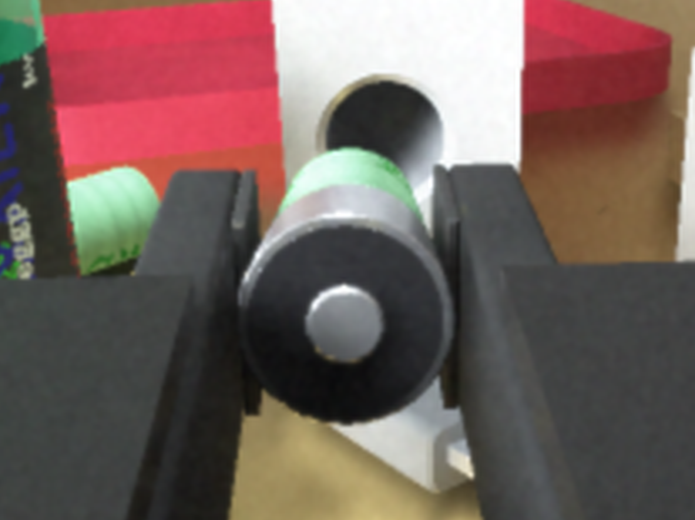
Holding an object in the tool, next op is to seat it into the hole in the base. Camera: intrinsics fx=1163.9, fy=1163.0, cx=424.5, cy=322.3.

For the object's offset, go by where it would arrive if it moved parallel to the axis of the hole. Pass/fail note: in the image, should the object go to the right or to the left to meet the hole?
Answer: To the right
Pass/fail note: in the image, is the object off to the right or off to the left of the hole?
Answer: Off to the left
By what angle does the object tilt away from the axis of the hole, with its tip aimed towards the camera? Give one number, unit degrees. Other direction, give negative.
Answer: -11
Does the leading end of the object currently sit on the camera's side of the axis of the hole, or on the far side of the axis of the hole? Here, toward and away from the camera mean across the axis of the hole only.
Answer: Camera's side
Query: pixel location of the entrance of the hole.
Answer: [386, 143]
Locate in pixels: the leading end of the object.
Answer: [351, 215]
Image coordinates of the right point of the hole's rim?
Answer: [446, 135]
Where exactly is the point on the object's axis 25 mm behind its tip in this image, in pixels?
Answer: [349, 245]
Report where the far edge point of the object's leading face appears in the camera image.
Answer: [360, 280]
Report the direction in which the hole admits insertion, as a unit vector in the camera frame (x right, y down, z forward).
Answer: [-0.08, -0.41, 0.91]
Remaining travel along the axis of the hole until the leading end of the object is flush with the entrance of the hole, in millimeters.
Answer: 44.3 mm
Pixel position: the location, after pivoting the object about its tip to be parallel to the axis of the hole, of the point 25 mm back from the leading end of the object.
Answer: [356, 285]
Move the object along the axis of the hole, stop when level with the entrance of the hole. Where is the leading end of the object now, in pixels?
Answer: [344, 130]
